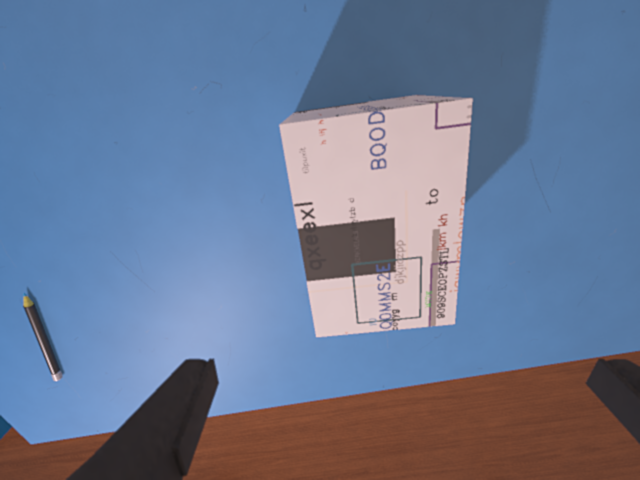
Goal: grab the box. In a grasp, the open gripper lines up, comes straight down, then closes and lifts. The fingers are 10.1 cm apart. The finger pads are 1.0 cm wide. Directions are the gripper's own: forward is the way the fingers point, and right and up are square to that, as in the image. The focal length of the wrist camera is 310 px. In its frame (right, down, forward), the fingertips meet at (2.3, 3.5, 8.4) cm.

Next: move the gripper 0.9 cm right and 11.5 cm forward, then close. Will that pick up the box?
Yes

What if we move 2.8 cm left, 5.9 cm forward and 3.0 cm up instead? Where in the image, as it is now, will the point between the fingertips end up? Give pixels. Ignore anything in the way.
(307, 196)

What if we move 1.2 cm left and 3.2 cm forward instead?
(349, 298)
